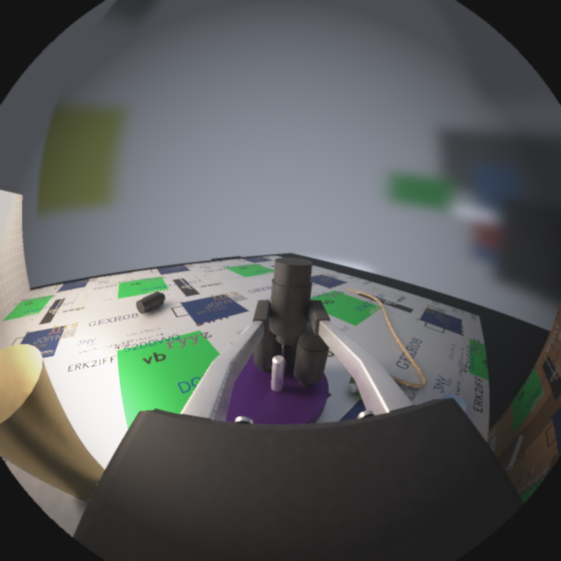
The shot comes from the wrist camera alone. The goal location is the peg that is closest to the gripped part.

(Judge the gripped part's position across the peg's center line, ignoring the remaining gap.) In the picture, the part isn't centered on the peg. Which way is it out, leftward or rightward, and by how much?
Rightward, 5.4 mm
